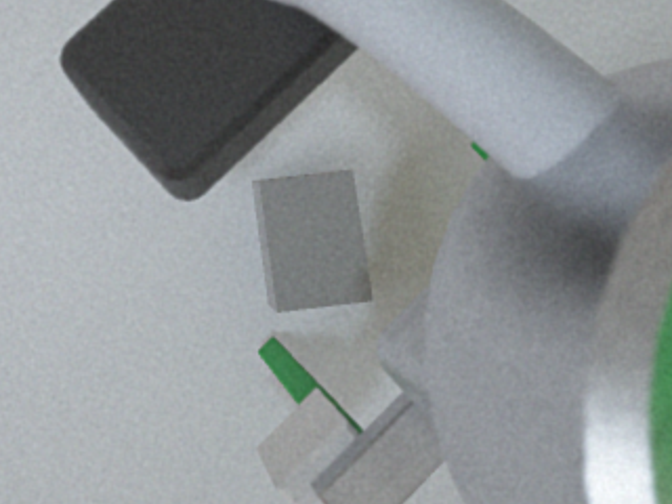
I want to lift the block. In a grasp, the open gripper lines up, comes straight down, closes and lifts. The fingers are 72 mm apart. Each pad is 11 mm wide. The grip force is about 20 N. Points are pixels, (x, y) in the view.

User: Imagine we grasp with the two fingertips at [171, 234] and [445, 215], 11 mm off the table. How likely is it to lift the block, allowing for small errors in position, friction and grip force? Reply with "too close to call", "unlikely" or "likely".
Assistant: too close to call
